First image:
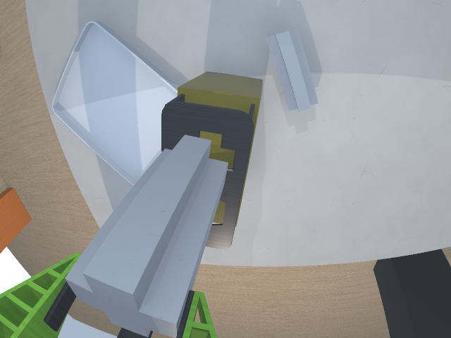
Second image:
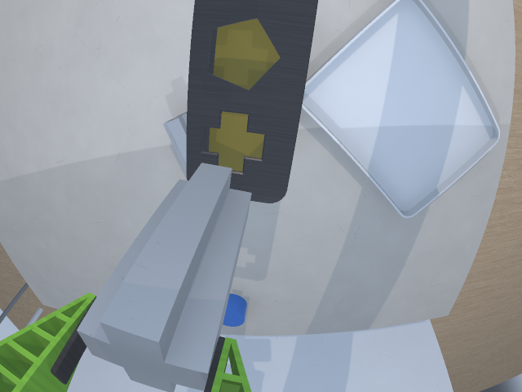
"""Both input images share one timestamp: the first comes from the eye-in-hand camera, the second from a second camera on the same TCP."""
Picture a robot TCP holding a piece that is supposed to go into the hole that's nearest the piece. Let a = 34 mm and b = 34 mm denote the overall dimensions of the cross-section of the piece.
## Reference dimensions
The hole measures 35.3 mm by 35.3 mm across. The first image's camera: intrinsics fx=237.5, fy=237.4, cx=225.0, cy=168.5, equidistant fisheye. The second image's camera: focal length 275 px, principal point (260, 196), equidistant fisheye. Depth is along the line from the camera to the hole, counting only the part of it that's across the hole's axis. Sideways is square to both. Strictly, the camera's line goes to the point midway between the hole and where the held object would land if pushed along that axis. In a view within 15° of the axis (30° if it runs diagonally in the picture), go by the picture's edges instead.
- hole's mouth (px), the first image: (208, 156)
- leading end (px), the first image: (194, 166)
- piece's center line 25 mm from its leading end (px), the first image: (179, 194)
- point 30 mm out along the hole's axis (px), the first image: (197, 179)
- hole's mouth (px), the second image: (231, 143)
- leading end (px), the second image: (213, 198)
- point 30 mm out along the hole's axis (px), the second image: (219, 163)
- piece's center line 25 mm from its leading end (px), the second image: (198, 230)
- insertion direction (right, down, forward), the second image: [0.09, -0.49, 0.87]
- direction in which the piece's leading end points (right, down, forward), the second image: [0.09, -0.49, 0.87]
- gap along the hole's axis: 0.0385 m
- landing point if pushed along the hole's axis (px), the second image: (229, 165)
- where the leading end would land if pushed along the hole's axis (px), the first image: (210, 138)
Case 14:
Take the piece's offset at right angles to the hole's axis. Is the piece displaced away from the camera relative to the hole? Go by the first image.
No
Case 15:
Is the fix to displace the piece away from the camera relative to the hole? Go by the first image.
Yes
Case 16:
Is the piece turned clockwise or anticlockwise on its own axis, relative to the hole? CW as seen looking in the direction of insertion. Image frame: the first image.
clockwise
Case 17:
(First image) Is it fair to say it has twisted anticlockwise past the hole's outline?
No
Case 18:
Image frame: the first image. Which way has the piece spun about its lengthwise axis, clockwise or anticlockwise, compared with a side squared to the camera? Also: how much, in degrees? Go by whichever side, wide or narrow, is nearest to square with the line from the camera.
anticlockwise, 19°
